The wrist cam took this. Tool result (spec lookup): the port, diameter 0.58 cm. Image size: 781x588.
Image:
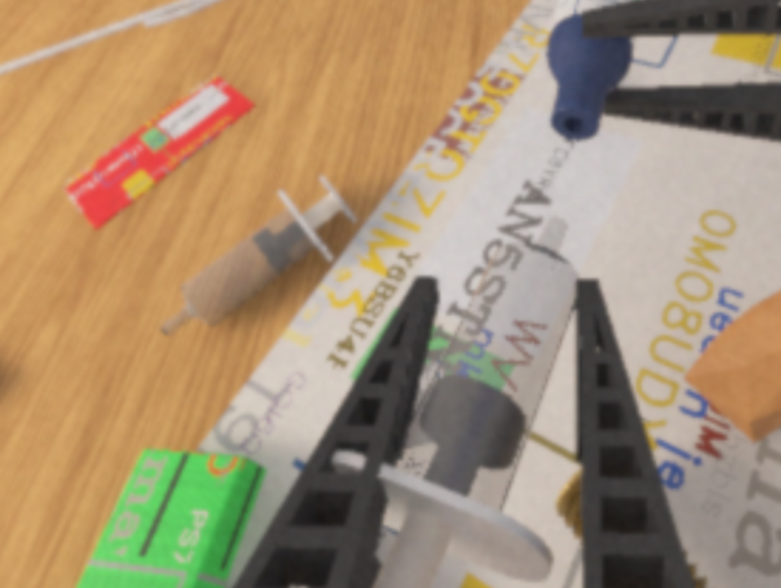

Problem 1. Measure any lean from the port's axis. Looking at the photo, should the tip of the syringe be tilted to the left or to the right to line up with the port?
To the left.

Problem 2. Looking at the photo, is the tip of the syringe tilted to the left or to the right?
To the right.

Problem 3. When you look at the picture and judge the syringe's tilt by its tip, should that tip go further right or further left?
The tip should go further left.

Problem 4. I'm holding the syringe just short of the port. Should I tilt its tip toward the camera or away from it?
Toward the camera.

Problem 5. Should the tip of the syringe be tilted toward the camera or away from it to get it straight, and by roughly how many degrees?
Toward the camera, 3°
